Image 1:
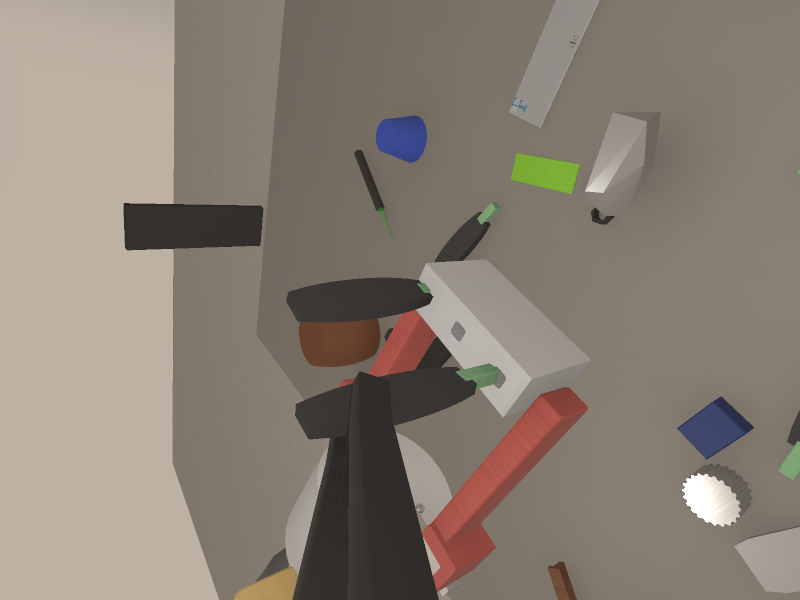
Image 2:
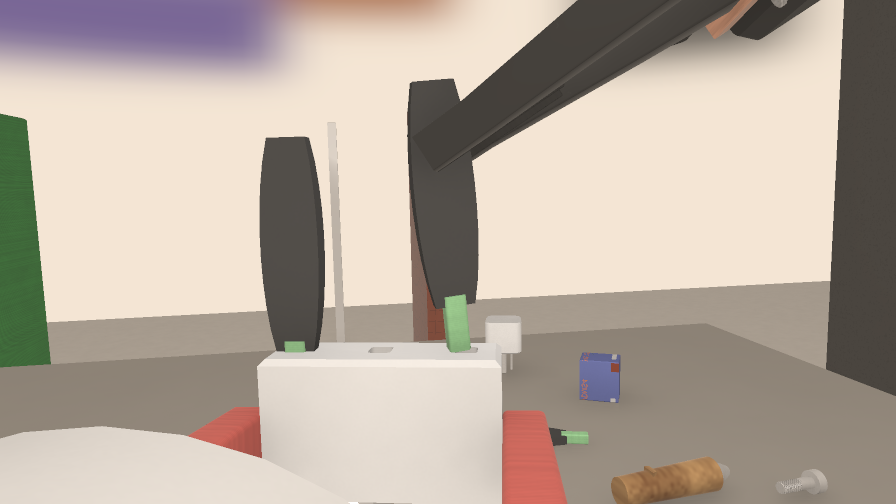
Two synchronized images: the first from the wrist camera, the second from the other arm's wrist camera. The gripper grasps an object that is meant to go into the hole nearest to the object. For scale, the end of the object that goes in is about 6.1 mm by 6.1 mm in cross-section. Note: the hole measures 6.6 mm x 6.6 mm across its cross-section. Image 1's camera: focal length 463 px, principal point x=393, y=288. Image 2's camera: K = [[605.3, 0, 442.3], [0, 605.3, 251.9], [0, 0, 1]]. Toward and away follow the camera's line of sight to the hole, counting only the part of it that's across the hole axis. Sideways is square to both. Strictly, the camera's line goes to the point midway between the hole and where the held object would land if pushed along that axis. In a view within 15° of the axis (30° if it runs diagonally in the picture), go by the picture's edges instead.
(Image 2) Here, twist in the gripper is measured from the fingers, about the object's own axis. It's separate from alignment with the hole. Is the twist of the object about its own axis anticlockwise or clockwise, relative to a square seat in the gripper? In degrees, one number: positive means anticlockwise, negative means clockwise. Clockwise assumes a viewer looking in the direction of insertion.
19
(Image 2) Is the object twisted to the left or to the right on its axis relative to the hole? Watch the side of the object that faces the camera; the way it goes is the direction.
right
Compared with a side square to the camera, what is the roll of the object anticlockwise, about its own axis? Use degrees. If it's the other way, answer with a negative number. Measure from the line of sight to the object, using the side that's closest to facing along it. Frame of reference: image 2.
11
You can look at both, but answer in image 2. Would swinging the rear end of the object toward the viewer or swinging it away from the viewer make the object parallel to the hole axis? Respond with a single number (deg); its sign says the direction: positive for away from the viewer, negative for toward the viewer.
4
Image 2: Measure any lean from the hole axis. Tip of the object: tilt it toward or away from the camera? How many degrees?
Toward, 4°
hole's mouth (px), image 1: x=497, y=377
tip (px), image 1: x=492, y=373
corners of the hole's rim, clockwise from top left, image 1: x=495, y=364, x=507, y=378, x=498, y=390, x=487, y=376
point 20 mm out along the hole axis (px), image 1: x=458, y=388
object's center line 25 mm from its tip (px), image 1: x=438, y=387
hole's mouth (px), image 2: x=466, y=350
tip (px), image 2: x=458, y=348
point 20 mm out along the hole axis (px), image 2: x=464, y=279
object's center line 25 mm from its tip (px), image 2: x=449, y=261
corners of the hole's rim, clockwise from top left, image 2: x=455, y=347, x=478, y=347, x=477, y=353, x=453, y=353
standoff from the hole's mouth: 0.5 mm
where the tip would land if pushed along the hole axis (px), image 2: x=458, y=350
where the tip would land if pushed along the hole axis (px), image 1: x=493, y=373
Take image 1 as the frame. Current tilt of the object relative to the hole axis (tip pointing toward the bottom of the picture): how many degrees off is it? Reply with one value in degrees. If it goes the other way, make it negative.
1
